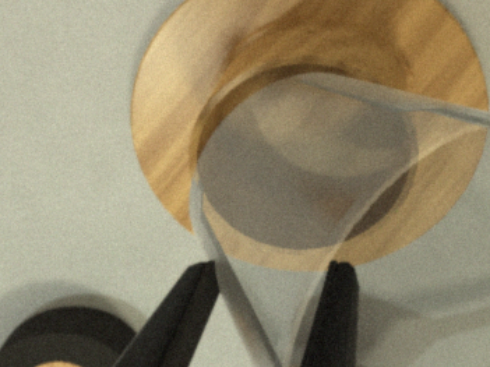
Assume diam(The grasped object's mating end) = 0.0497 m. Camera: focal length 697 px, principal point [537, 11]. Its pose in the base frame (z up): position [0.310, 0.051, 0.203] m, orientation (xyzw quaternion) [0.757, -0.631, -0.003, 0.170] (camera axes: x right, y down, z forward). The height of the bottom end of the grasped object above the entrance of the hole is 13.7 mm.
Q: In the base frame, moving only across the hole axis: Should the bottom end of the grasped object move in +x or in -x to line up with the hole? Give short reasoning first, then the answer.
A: Move right ≈ 0.8 mm, along [-0.07, -1.00, 0.00]
Move away from the camera ≈ 3.1 mm, along [-1.00, 0.07, 0.00]
x: 0.8 × -0.07 + 3.1 × -1.0 = -3.2 mm
Final answer: -x
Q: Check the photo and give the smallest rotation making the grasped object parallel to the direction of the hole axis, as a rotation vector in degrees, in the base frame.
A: [-33, -5, 0]
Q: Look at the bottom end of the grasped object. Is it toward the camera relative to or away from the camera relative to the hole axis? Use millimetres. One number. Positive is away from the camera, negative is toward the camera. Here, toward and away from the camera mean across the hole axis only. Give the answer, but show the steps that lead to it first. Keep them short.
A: Leading end at [300, 174], hole at [307, 159]
Gap along the axis ≈ 13.7 mm
Pushed straight in, it lands at [306, 148]
Its miss has a component of 11.2 px toward the camera
Scale that way ≈ 3.64 px/mm
Offset = 11.2 / 3.64 = 3.1 mm
Final answer: -3.1
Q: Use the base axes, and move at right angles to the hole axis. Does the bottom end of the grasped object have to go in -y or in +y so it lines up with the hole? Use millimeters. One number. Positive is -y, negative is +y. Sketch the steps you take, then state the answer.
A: Move right ≈ 0.8 mm, along [-0.07, -1.00, 0.00]
Move away from the camera ≈ 3.1 mm, along [-1.00, 0.07, 0.00]
y: 0.8 × -1.0 + 3.1 × 0.07 = -0.6 mm
Final answer: 0.6
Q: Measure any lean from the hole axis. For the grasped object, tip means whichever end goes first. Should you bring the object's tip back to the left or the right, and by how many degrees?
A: The right, 32°
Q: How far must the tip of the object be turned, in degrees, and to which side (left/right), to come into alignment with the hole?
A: 32 degrees, right
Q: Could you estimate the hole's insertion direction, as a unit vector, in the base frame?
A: [0.00, 0.00, -1.00]
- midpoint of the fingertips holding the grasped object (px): [276, 270]
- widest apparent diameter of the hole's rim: 214 px
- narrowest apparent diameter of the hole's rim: 185 px
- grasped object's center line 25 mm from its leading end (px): [357, 219]
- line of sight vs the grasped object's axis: 37°
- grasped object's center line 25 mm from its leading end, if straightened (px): [286, 234]
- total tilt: 33°
